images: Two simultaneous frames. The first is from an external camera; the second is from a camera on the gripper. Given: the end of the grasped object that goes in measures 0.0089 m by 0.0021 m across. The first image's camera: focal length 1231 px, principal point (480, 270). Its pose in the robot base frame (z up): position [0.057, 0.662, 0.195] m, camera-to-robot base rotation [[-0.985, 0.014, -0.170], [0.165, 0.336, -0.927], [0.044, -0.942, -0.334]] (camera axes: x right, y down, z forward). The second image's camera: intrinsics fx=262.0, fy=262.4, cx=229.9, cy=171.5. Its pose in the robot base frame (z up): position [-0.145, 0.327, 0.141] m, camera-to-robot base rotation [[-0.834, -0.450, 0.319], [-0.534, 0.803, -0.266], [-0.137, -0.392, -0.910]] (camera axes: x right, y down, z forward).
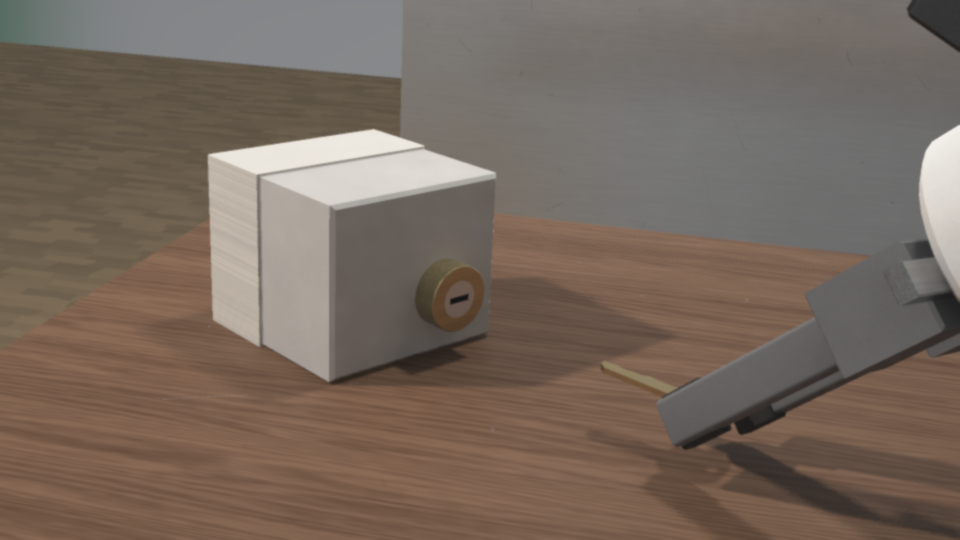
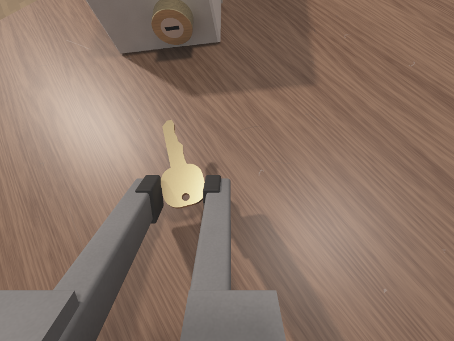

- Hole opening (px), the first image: (459, 299)
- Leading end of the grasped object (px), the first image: (602, 364)
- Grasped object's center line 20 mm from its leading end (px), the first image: (653, 385)
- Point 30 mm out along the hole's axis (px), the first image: (513, 323)
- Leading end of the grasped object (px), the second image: (169, 121)
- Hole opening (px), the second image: (172, 28)
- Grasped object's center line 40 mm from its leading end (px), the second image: (184, 187)
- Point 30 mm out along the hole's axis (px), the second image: (167, 62)
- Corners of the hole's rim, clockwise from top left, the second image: (164, 27), (178, 25), (179, 29), (166, 31)
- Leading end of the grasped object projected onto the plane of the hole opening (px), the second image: (179, 31)
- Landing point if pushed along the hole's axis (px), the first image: (466, 304)
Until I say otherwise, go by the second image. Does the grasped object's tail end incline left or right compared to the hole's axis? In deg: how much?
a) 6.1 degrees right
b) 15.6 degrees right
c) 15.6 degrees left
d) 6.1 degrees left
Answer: b
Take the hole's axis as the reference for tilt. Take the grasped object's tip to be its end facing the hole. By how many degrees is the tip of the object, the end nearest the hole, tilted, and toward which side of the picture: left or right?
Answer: 15.6° to the left
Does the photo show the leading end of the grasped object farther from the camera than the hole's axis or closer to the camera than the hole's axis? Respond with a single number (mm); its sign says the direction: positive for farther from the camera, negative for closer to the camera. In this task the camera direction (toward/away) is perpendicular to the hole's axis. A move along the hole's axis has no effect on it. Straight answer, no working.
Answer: 1.1
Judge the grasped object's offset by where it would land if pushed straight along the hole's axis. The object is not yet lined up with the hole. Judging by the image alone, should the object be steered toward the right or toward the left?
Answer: Toward the left
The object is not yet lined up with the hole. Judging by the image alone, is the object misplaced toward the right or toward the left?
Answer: Toward the right
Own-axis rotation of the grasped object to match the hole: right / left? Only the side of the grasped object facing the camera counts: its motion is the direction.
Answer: Left
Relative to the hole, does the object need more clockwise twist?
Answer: No.
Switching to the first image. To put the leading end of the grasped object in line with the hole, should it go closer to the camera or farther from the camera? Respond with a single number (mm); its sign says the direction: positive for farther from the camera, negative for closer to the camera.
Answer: -4.9
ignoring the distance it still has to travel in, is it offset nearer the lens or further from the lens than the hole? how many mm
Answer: further from the lens, 4.9 mm
